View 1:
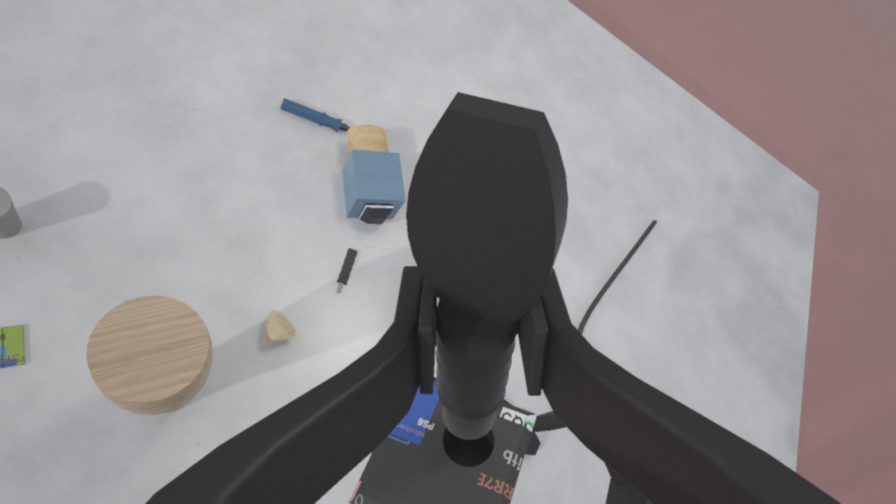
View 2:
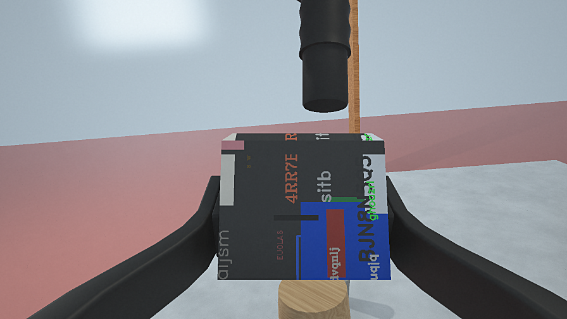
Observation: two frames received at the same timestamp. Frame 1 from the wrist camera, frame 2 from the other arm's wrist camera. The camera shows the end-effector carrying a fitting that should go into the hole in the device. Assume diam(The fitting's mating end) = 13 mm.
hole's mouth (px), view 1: (468, 440)
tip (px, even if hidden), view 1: (468, 413)
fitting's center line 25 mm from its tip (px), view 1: (473, 365)
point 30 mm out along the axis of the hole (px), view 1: (472, 391)
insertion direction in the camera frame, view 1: [0.00, 0.62, 0.79]
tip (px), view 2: (325, 106)
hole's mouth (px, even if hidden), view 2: (318, 143)
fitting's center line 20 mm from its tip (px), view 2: (324, 40)
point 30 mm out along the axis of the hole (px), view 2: (316, 42)
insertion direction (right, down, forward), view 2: [0.00, 0.99, -0.16]
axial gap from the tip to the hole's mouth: 11.2 mm
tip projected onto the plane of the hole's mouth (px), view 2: (325, 144)
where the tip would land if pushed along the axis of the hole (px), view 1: (467, 430)
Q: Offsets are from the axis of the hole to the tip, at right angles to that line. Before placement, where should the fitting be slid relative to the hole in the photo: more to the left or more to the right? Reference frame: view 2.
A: It should be slid more to the left.
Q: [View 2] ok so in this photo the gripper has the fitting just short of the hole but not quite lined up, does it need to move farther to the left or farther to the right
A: farther to the left
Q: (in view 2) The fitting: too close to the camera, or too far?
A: Too far
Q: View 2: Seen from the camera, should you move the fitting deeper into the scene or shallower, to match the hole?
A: Shallower
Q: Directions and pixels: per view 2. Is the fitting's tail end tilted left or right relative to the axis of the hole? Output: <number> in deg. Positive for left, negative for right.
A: -1
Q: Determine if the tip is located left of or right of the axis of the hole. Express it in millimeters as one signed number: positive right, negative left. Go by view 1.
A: -0.5
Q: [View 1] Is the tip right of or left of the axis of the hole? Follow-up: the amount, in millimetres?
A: 0.5 mm left
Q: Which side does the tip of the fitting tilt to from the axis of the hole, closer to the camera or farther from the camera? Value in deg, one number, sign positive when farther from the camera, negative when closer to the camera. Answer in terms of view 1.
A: -1
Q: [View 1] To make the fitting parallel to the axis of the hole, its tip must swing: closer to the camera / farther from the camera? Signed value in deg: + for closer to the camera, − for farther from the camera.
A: -1
